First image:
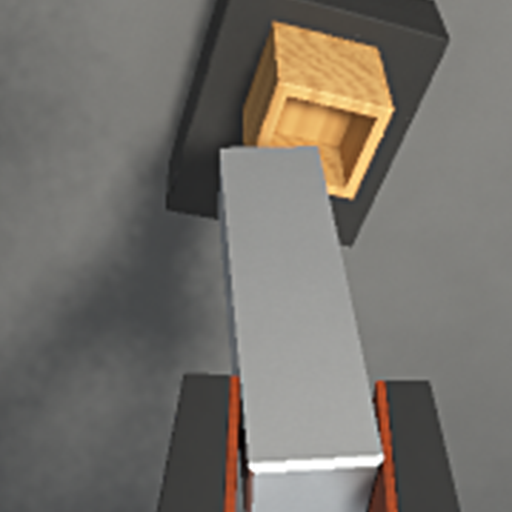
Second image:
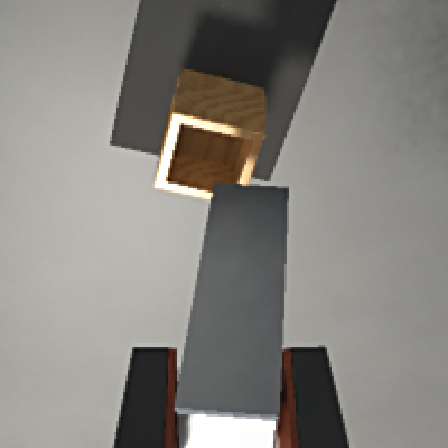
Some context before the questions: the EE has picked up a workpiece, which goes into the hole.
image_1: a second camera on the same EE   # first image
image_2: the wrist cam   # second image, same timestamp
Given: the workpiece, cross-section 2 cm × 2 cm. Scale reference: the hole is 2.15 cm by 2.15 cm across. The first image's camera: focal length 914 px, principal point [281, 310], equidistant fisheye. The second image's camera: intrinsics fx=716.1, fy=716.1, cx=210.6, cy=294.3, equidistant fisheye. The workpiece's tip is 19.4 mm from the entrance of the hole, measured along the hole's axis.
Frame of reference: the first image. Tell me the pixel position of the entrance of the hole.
[317, 144]
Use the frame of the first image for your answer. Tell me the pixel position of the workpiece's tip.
[266, 182]
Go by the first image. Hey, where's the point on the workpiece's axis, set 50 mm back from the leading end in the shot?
[293, 366]
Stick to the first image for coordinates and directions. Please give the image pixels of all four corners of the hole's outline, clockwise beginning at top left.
[287, 95], [377, 117], [345, 188], [259, 170]
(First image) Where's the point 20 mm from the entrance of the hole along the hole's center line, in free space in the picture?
[325, 198]
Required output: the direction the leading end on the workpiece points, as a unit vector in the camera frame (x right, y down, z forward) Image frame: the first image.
[-0.10, -0.73, 0.67]
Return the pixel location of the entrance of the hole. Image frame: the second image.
[207, 161]
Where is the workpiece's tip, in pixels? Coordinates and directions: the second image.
[250, 213]
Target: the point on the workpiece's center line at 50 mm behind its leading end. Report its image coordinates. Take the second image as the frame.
[235, 347]
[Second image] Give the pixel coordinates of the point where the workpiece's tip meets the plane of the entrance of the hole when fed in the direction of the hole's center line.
[250, 173]
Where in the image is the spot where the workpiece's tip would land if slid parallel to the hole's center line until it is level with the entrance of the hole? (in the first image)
[263, 130]
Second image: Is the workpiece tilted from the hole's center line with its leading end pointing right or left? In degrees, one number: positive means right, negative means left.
3.2
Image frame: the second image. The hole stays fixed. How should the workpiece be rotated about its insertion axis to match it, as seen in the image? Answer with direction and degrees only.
clockwise 14.2 degrees
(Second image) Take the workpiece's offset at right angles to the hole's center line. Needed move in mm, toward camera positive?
3.3 mm
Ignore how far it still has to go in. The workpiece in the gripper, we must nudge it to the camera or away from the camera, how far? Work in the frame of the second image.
To the camera, 3.3 mm.
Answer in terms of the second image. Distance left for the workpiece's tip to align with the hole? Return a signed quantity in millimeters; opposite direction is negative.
12.7
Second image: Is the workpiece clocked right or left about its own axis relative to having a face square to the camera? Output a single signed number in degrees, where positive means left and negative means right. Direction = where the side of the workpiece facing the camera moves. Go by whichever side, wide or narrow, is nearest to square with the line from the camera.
2.6
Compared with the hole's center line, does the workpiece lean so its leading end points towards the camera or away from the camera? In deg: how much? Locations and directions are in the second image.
Away, 1.0°
